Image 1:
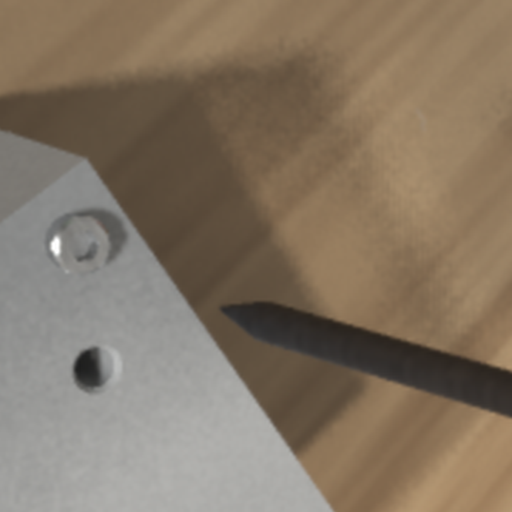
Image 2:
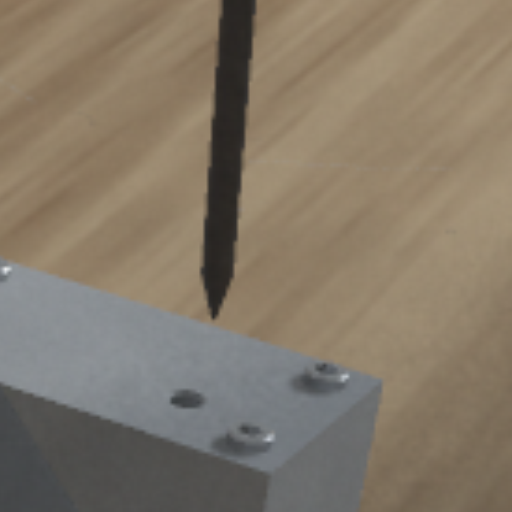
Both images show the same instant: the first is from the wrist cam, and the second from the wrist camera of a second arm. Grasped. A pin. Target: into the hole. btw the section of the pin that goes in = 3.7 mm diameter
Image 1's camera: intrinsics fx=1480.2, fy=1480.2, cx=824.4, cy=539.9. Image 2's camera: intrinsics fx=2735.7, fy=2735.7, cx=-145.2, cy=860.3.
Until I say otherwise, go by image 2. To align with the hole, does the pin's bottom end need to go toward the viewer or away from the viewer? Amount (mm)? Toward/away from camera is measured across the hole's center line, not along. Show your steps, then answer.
Image 2: tip at (213, 318), hole at (185, 398)
Image 1: tip at (222, 308), hole at (97, 368)
Let g be the gap along the axis, d the offset away from image 2's camera, and s the offset to the right in image 2
s ≈ 1.8 mm
In image 2 it looks 9.3 mm out along the axis: 0.9 g + 0.43 d = 9.3
In image 1 it looks -9.7 mm across the axis (down is positive): 1.0 d - 0.02 s = -9.7
Solving: g = 15.0 mm, d = -9.7 mm
Final answer: away, 9.7 mm

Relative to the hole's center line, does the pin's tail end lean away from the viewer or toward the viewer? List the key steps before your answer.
If it were straight, the pin would be seen about 66° from end-on
It's seen about 62° from end-on
Its tail end leans 66 - 62 = 4° toward the viewer, so its tip points away from the viewer
Final answer: toward

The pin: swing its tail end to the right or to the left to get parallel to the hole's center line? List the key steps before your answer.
Tip at (213, 318)
30 mm back along its center line: (233, 67)
If it were straight, that would be at (253, 61)
The difference has a component of 18.9 px to the left
At about 9.33 px/mm, that's 18.9 / 9.33 = 2.0 mm
Its tail end leans asin(2.0 / 30) = 4° that way, so its tip points to the right
Final answer: right

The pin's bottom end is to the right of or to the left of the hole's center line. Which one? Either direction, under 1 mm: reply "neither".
right

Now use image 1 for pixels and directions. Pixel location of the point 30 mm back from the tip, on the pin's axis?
(469, 382)

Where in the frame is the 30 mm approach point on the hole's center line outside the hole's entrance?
(290, 457)

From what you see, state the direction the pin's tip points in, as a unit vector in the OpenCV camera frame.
[-0.86, -0.27, 0.44]

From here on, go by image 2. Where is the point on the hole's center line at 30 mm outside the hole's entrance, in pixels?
(221, 159)

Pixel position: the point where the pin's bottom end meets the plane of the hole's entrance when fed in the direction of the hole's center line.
(195, 436)

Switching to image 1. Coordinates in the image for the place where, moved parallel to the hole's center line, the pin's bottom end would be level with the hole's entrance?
(129, 272)

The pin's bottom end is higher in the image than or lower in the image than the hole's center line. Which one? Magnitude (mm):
higher, 9.8 mm

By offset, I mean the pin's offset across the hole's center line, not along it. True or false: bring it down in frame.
True
